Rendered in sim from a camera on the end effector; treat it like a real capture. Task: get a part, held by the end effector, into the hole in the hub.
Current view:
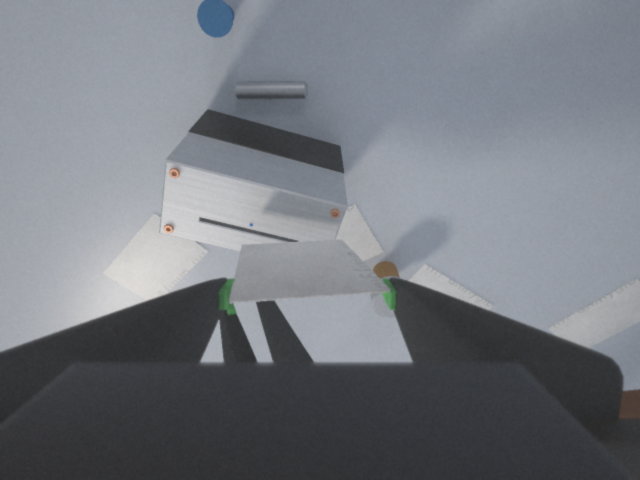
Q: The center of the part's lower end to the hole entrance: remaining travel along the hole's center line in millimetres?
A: 9.1 mm
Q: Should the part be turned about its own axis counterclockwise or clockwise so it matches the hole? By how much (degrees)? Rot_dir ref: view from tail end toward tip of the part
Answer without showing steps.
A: Clockwise, 16 deg
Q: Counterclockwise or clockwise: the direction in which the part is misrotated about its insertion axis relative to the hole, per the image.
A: counterclockwise
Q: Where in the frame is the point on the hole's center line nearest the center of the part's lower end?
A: x=247, y=240
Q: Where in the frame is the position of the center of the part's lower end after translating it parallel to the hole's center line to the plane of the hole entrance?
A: x=293, y=233
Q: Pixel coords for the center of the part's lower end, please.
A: x=292, y=242
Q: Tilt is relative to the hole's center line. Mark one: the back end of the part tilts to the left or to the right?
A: right
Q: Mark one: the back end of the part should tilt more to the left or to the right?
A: left
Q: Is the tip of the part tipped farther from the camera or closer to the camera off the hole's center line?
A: Farther
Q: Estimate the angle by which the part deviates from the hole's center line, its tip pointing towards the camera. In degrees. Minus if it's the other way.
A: -22
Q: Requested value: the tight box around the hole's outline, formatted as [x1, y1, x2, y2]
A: [199, 217, 298, 244]
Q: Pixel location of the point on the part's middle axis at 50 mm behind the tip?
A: x=301, y=267
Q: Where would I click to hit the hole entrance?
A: x=249, y=231
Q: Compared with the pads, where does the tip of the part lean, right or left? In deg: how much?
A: Left, 7 deg
